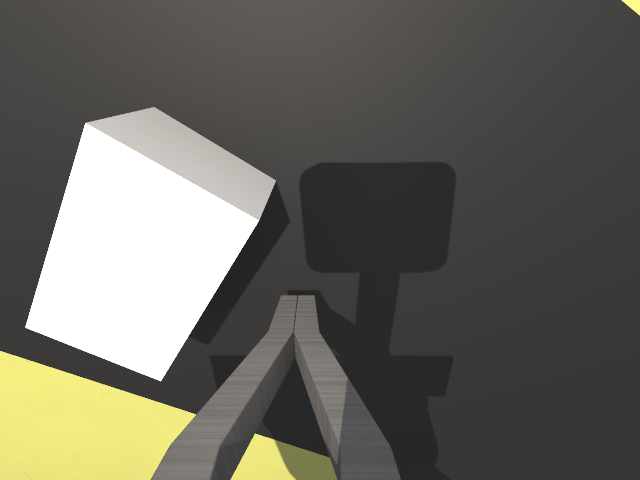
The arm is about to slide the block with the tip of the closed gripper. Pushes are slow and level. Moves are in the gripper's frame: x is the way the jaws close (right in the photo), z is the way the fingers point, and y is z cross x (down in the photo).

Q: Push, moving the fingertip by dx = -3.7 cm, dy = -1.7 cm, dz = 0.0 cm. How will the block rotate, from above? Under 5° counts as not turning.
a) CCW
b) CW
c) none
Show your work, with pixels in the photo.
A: The push goes from (298, 308) to (191, 270).
In the photo, it goes mostly left.
The center of mass is at (157, 249). Projected to the push's height, it's at (165, 241).
The push's line passes below the center of mass.
Pushing left, below the center of mass, turns it clockwise.
Answer: b

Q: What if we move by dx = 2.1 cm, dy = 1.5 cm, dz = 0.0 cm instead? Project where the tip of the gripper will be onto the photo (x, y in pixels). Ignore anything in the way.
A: (353, 338)
